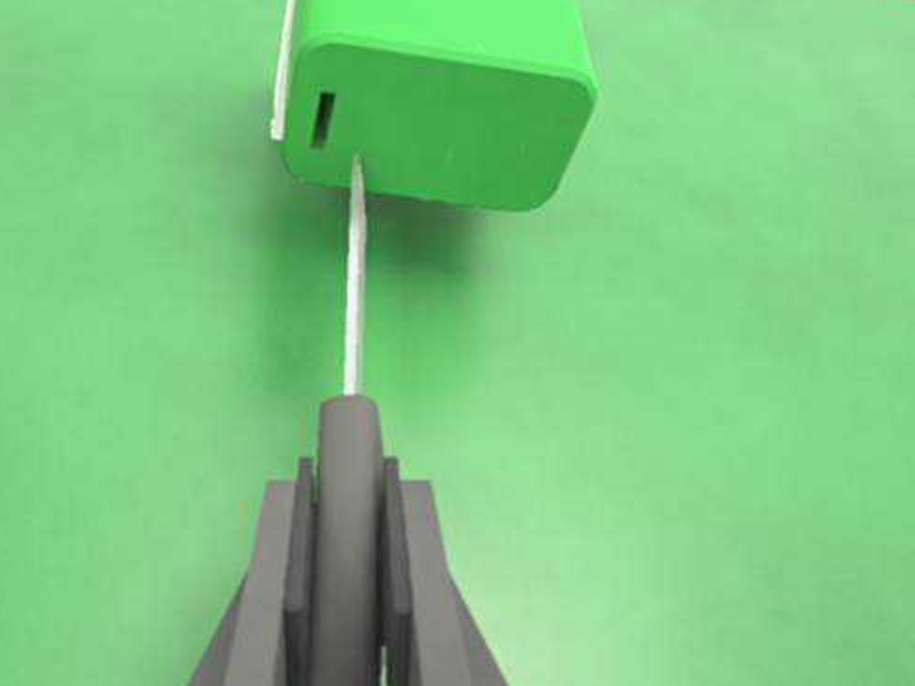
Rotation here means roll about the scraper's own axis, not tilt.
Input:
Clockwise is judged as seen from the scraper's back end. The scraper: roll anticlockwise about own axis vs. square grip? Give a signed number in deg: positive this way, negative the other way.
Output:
6
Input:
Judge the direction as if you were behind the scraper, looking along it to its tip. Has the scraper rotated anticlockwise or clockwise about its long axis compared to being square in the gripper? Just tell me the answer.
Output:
anticlockwise
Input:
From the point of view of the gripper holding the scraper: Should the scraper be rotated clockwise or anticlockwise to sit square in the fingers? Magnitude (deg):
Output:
clockwise, 6 degrees
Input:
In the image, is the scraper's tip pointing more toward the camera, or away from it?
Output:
away
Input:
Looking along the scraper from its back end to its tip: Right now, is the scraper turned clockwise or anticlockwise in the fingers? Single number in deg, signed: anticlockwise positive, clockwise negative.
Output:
6
